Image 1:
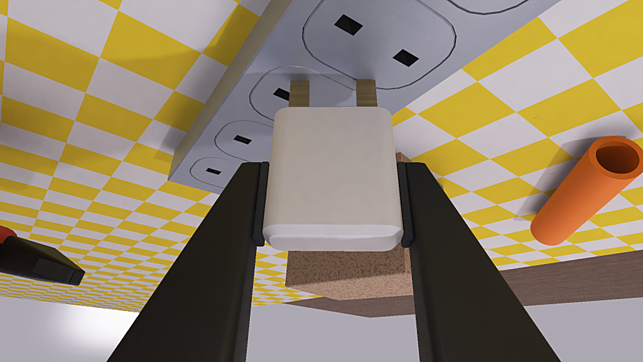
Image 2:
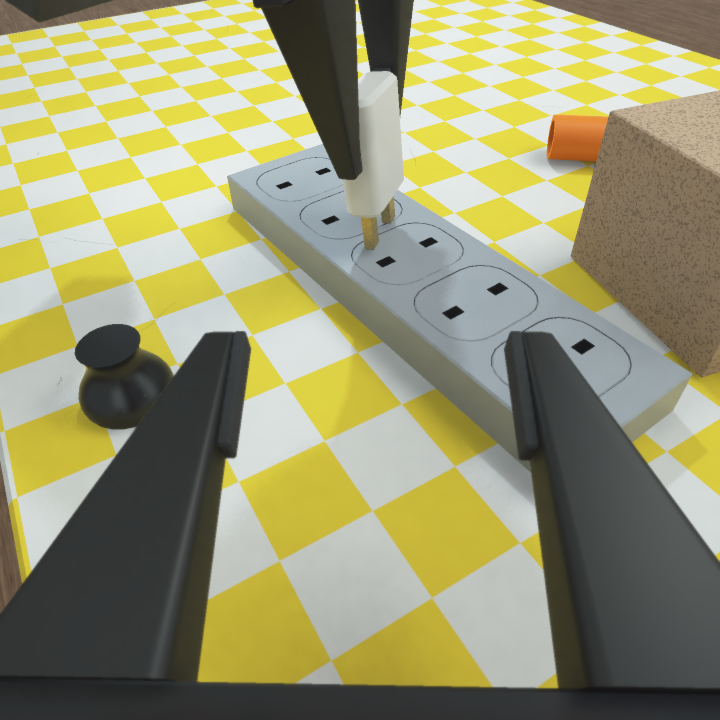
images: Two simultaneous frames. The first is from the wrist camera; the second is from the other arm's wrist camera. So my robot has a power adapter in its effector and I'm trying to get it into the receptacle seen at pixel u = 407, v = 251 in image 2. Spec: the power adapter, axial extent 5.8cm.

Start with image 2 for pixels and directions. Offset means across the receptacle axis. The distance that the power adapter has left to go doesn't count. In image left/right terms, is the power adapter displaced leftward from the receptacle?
Yes
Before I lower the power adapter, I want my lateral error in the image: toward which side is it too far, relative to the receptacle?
The left.
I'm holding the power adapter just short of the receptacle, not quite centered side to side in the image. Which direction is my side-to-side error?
Leftward.
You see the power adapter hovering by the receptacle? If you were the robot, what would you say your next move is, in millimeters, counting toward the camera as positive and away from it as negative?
+12.2 mm
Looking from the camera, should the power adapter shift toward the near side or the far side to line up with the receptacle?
Near side
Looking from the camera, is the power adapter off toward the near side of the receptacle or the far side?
Far side
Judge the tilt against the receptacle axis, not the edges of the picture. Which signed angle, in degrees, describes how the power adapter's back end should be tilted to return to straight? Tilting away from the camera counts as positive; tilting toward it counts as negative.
-4°
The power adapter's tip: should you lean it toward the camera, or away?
away
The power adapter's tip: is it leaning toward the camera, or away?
toward
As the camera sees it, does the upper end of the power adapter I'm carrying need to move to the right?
Yes
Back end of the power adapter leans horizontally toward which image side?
Left
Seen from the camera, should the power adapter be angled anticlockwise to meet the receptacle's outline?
No
